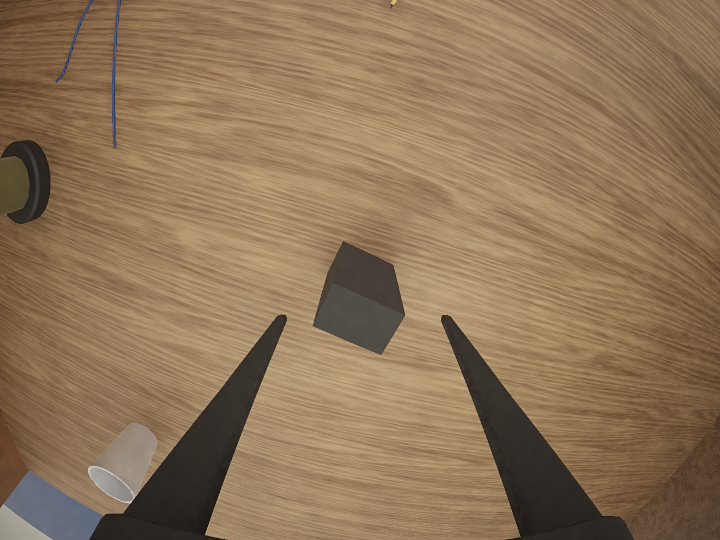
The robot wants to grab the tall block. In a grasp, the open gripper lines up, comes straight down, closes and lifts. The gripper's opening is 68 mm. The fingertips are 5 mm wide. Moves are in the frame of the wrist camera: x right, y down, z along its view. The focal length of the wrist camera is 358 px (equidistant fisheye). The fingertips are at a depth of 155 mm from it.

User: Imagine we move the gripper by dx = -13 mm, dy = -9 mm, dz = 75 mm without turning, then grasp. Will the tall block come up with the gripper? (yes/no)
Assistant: no

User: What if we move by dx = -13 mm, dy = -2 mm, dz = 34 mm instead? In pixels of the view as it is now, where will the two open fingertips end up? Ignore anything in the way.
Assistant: (275, 305) and (402, 306)

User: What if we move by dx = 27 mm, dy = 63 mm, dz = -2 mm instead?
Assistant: (348, 451) and (489, 445)

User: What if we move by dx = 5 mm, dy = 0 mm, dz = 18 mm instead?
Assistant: (304, 313) and (443, 313)

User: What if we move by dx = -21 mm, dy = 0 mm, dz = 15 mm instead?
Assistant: (252, 313) and (391, 315)
